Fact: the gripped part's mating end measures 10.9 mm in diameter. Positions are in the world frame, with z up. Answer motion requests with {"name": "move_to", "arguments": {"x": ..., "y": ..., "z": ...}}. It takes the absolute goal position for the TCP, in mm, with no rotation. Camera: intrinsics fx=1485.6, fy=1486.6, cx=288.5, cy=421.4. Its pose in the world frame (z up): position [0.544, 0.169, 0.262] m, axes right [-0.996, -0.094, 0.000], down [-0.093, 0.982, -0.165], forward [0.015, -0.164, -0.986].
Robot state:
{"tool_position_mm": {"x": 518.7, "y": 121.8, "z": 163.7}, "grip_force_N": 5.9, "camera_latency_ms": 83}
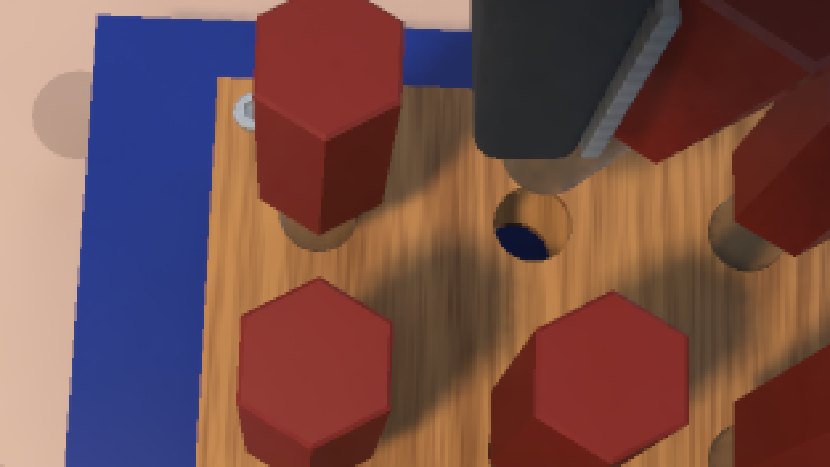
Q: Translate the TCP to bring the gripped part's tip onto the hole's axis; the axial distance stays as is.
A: {"name": "move_to", "arguments": {"x": 513.4, "y": 116.6, "z": 163.7}}
